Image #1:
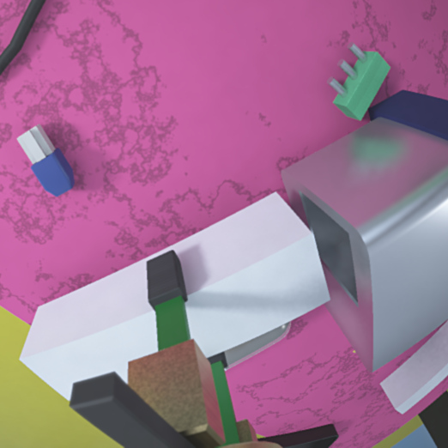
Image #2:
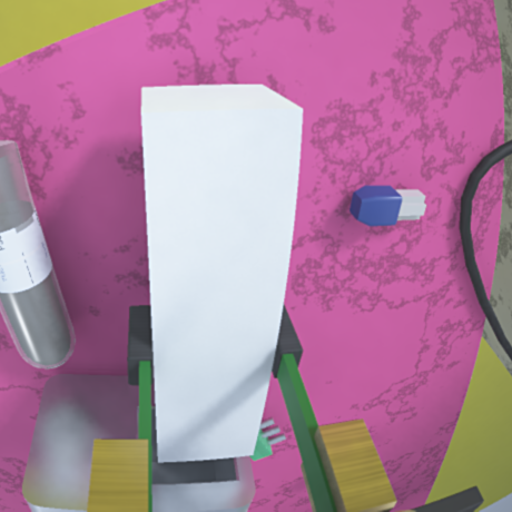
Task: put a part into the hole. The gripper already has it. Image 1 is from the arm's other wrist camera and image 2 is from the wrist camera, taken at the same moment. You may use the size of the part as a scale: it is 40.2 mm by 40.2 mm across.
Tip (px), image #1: (304, 244)
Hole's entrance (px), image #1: (329, 247)
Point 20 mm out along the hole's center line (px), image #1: (293, 267)
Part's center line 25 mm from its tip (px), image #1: (256, 269)
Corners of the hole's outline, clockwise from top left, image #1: (299, 191), (347, 234), (357, 305), (317, 256)
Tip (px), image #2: (201, 423)
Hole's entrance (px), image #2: (185, 442)
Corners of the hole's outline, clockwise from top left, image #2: (139, 407), (225, 405), (237, 478), (137, 482)
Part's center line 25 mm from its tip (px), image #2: (204, 388)
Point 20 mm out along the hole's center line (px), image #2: (188, 419)
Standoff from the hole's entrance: 11.2 mm
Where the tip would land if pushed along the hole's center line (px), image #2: (199, 436)
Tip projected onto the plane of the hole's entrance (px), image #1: (324, 233)

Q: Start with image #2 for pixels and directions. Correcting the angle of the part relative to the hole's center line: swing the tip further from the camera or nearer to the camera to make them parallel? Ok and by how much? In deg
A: Further, 2°

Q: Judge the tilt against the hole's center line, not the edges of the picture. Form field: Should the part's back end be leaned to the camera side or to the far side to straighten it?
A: The back end should be leaned 2° to the camera side.

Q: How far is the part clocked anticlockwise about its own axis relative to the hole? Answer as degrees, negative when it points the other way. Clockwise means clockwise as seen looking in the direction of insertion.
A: 0

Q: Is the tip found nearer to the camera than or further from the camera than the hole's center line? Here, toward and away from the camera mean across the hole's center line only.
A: Further

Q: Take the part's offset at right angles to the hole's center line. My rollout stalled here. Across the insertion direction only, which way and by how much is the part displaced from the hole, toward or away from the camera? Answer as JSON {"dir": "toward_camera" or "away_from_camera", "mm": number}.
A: {"dir": "away_from_camera", "mm": 4.3}

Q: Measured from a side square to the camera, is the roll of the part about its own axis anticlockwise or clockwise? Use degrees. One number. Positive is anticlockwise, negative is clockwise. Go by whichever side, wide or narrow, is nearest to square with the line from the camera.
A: 9

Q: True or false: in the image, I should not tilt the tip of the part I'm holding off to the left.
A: False

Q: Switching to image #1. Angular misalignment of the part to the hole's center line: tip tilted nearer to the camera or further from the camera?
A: Nearer

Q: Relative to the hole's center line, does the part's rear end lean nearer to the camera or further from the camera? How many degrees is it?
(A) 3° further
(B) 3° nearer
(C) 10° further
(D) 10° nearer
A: A

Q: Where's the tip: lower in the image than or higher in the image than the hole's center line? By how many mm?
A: Higher, 7.2 mm

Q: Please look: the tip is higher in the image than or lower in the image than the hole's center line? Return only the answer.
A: Higher
